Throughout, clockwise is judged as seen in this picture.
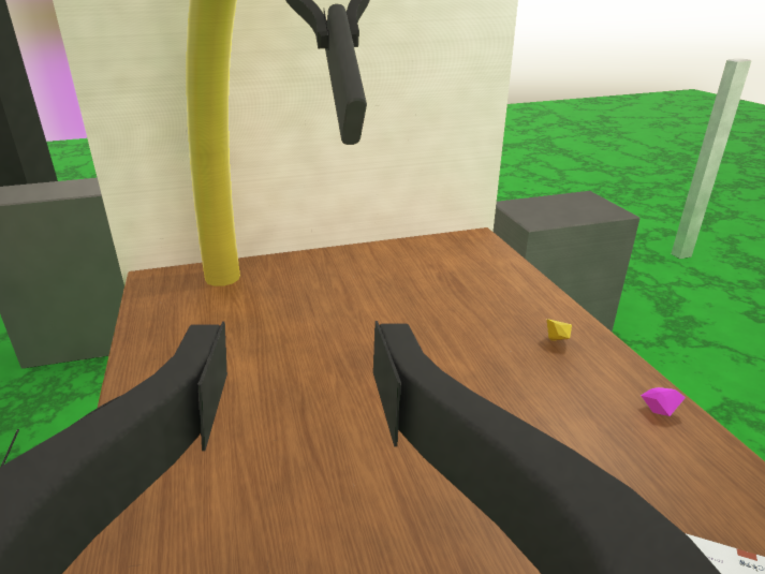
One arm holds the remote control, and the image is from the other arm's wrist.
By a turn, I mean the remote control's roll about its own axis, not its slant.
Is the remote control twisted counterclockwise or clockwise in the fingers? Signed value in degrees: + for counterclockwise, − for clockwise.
-5
